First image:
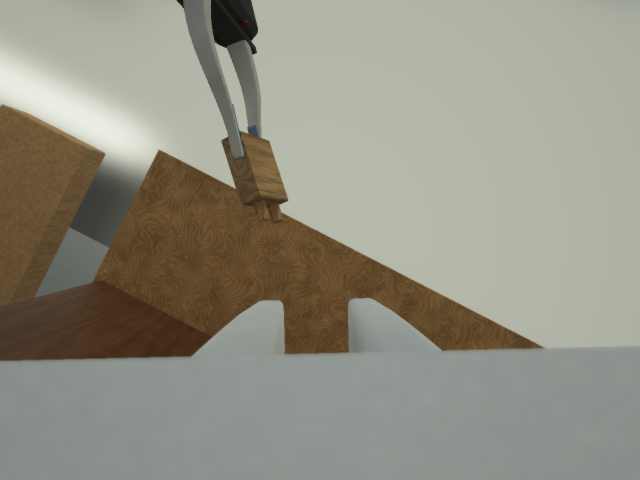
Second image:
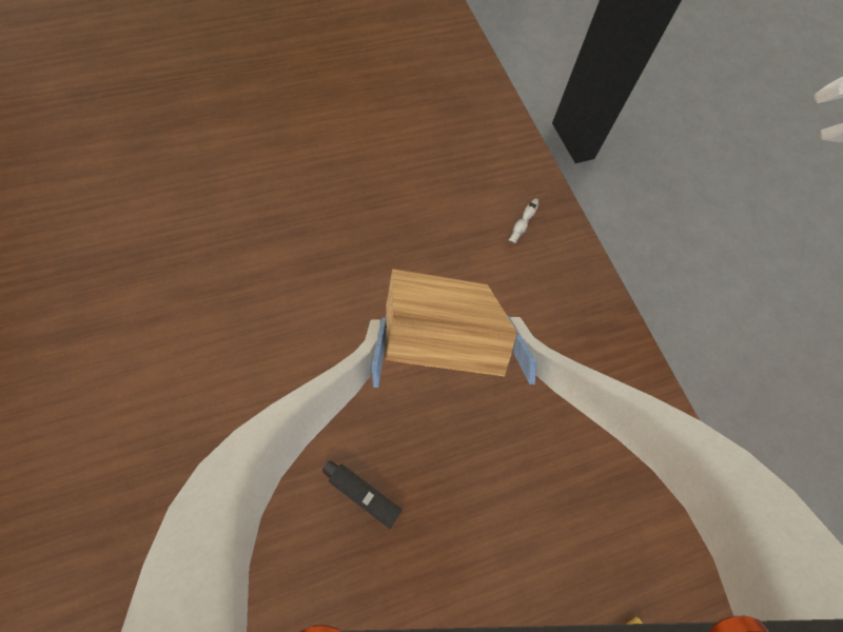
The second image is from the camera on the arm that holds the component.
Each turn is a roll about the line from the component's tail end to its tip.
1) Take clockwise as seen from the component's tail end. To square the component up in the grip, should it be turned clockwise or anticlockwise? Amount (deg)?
12° anticlockwise
